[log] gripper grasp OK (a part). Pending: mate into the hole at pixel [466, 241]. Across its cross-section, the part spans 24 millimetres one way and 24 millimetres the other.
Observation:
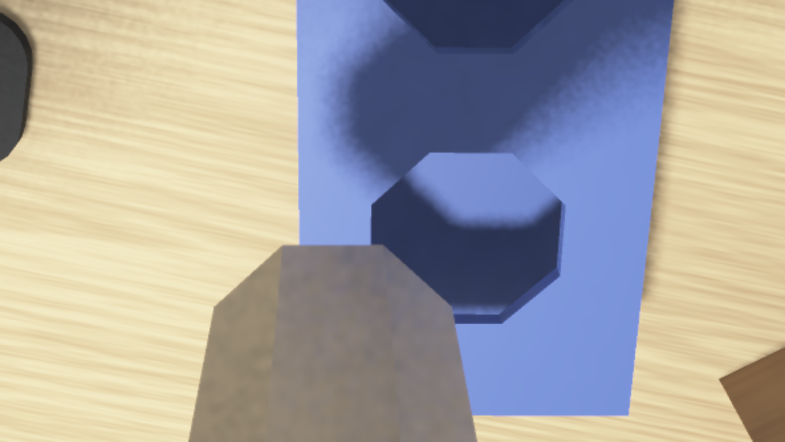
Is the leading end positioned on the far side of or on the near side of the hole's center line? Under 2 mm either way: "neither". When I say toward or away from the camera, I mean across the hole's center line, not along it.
near side
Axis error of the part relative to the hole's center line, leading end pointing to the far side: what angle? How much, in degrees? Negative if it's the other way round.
-0.1
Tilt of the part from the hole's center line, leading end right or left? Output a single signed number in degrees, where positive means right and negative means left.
-0.4
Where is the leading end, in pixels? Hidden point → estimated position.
[332, 342]
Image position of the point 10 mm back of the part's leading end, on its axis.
[332, 404]
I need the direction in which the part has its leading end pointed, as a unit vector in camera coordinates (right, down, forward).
[0.00, -0.33, 0.94]
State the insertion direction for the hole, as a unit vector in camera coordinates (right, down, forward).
[0.01, -0.33, 0.94]
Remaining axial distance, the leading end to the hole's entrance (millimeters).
36.1 mm
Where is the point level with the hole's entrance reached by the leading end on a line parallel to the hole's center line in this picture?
[334, 187]
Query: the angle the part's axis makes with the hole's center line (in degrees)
0.4°
